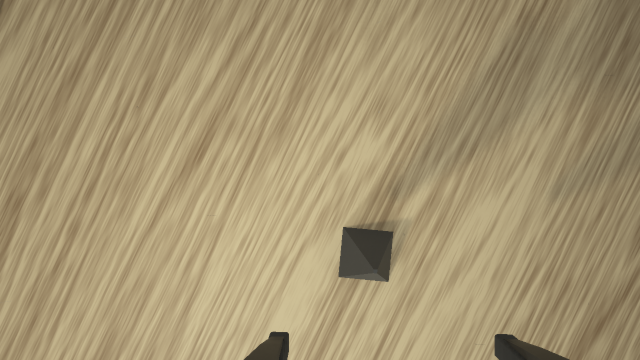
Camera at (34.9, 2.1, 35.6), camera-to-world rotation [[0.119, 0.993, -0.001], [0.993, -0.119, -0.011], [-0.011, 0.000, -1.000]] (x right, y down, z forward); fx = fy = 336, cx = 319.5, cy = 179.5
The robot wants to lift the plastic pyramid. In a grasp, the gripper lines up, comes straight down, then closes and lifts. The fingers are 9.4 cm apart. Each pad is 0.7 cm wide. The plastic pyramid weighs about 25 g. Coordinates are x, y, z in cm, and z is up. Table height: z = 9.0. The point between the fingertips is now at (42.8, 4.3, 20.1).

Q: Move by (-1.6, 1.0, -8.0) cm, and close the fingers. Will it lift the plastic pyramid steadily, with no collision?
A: Yes

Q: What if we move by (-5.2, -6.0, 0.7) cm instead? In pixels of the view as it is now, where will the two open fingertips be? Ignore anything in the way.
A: (137, 249) and (350, 251)

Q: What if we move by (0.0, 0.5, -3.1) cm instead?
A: (303, 314) and (474, 316)

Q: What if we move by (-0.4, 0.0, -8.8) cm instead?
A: (300, 278) and (431, 279)

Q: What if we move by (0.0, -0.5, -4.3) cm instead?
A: (288, 308) and (448, 310)

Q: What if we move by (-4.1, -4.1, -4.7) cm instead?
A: (222, 245) and (378, 246)

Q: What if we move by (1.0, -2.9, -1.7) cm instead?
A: (238, 352) and (421, 354)

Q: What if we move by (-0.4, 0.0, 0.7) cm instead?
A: (286, 340) and (501, 343)
